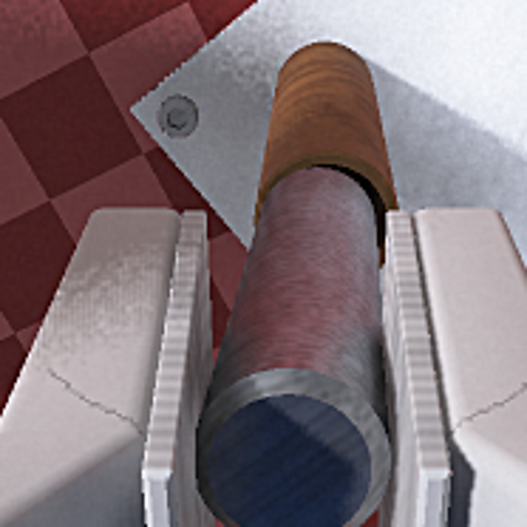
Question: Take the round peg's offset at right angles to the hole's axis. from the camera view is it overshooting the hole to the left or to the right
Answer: to the left

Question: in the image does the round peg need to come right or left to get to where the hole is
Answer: right

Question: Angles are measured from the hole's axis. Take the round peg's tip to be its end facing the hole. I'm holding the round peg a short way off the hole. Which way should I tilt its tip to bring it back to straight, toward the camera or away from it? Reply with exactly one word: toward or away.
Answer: toward

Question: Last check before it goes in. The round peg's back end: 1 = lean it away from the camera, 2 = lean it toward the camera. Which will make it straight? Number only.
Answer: 1

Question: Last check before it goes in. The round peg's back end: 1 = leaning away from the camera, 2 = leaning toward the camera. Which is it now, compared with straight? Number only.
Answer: 2

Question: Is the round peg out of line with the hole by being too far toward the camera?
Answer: Yes
